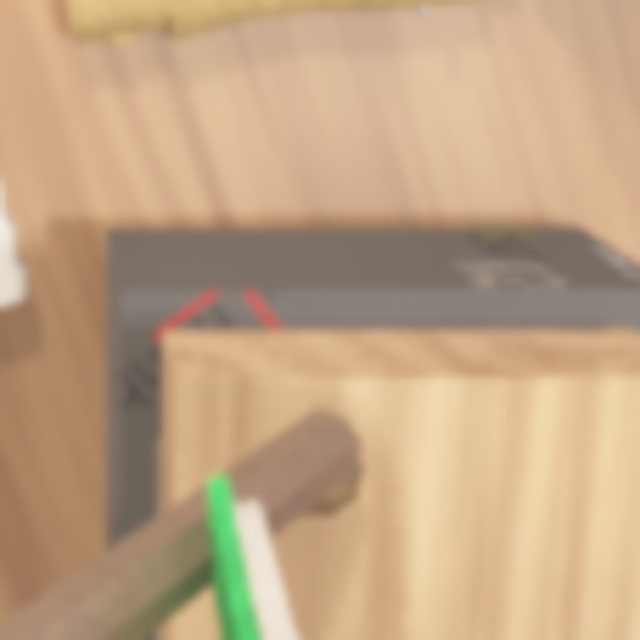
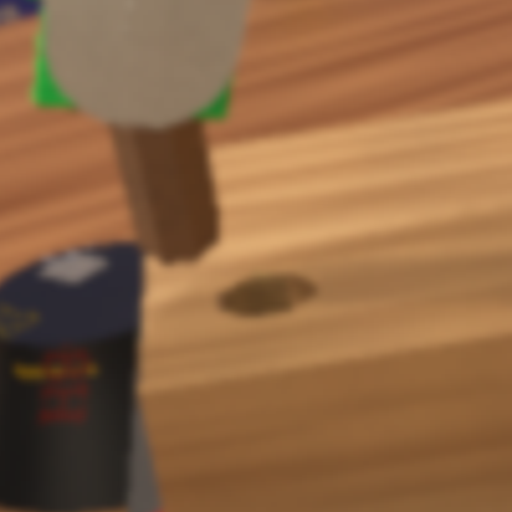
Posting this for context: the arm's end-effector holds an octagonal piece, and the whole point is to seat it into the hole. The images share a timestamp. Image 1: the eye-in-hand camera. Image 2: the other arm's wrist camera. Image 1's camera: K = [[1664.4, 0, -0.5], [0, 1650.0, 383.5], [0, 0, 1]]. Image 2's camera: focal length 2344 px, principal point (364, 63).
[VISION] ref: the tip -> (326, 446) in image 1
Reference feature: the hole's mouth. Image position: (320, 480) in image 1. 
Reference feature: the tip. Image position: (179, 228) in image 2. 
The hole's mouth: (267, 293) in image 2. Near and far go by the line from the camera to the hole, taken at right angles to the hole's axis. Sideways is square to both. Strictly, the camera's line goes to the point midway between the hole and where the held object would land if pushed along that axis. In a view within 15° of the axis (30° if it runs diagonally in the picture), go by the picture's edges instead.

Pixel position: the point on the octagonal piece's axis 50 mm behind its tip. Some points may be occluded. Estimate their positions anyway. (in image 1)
(121, 597)

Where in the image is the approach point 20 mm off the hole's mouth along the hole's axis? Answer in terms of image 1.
(347, 537)

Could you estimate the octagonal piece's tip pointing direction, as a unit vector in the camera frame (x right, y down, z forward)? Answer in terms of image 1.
[0.57, -0.28, 0.77]

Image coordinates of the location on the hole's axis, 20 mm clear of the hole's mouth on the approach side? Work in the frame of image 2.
(238, 132)

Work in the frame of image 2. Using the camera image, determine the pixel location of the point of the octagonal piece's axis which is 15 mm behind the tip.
(163, 153)

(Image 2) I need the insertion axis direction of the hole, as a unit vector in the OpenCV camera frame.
[0.15, 0.93, 0.34]

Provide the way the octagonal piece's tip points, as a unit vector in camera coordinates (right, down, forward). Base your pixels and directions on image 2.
[0.05, 0.59, 0.80]

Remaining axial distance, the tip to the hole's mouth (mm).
10.2 mm

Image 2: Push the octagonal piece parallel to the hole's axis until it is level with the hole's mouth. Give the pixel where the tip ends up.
(194, 310)

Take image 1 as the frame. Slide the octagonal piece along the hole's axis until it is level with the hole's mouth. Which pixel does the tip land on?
(313, 421)

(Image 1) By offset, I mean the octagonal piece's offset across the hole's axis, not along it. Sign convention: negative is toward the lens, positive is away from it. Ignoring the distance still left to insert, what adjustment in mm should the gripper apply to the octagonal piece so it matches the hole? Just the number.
8.0

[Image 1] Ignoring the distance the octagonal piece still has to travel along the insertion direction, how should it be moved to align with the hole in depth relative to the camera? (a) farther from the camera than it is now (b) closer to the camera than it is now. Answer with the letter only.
a

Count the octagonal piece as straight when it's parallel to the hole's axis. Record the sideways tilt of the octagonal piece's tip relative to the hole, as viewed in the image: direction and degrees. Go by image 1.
Right, 31°

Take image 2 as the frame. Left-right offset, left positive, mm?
8.4 mm

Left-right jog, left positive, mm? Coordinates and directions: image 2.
-8.4 mm
